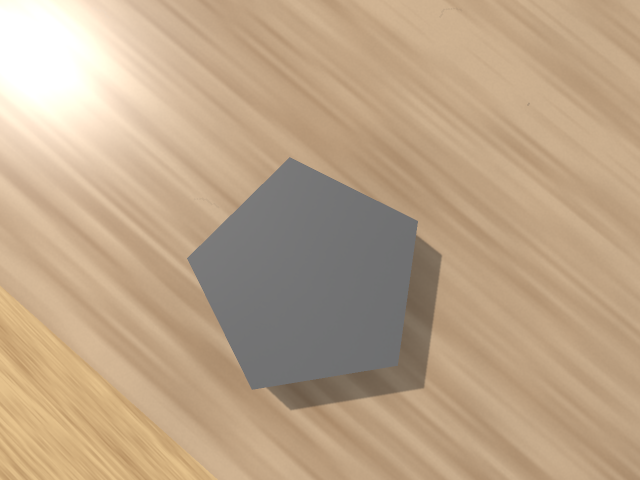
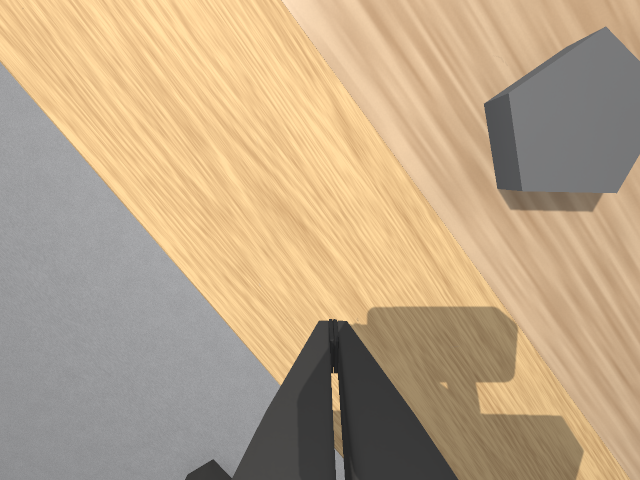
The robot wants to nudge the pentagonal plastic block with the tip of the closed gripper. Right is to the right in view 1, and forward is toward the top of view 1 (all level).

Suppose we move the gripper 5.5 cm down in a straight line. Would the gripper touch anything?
Yes
